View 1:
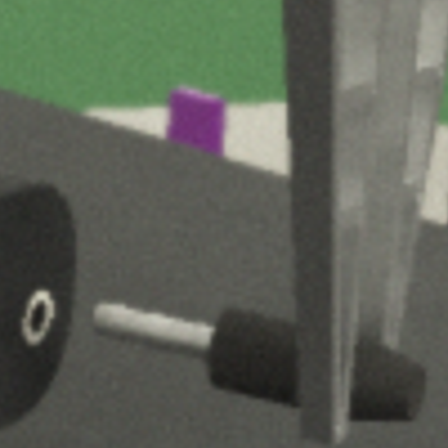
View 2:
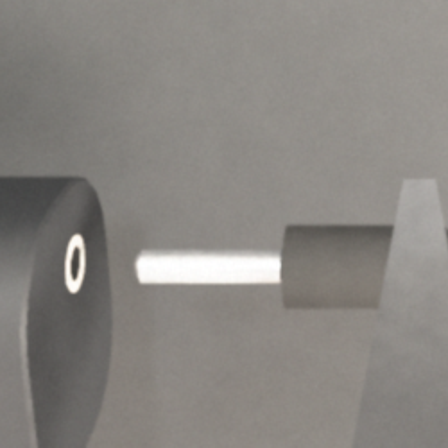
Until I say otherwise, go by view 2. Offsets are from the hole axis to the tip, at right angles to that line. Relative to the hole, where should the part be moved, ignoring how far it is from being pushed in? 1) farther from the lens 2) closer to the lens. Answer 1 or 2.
1
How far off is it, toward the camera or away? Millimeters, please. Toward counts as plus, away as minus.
+1.5 mm
